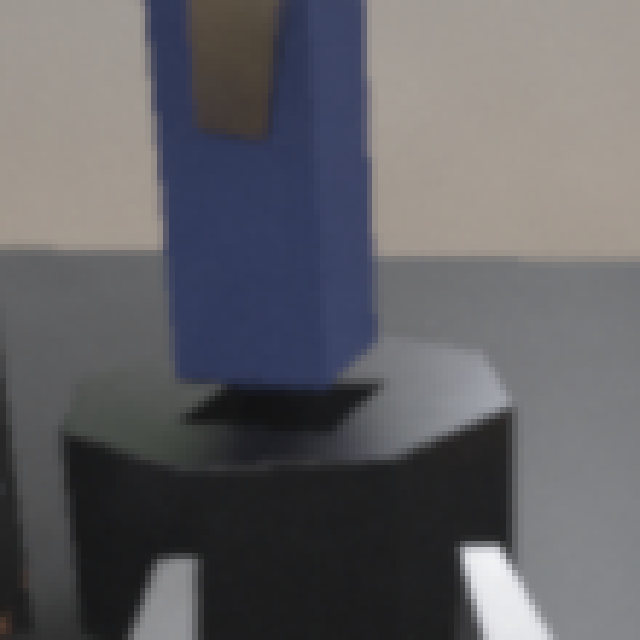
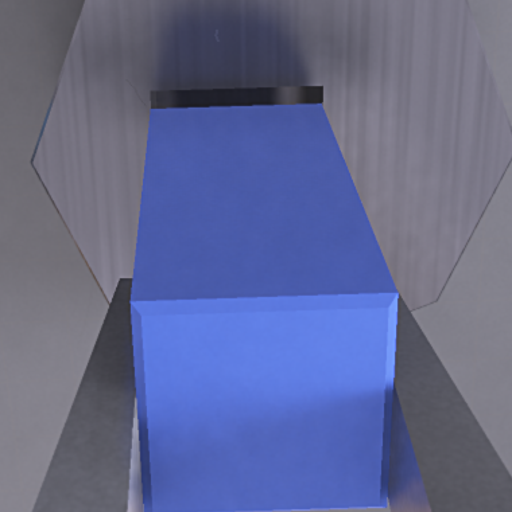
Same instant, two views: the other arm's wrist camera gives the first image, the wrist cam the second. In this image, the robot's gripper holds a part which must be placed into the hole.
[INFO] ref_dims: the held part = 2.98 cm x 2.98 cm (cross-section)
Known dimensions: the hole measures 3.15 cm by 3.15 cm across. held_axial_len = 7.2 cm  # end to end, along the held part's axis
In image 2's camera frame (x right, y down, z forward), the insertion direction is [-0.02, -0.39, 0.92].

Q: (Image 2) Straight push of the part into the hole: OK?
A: Yes. It's lined up and straight, so guide it straight in.
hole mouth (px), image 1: [283, 401]
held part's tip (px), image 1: [279, 365]
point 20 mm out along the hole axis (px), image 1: [277, 300]
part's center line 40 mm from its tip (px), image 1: [266, 153]
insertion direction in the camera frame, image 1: [0.06, 0.94, 0.32]
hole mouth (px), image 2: [238, 168]
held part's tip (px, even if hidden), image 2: [237, 183]
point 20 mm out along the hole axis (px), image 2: [243, 211]
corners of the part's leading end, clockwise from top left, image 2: [157, 113], [313, 108], [312, 248], [164, 253]
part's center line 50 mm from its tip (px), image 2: [254, 319]
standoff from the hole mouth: 7.4 mm
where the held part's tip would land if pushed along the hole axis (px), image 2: [235, 168]
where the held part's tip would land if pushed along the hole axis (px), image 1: [281, 402]

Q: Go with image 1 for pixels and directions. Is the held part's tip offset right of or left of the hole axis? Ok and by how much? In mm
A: left, 0.3 mm

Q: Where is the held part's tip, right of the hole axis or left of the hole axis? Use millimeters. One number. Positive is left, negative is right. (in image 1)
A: 0.3
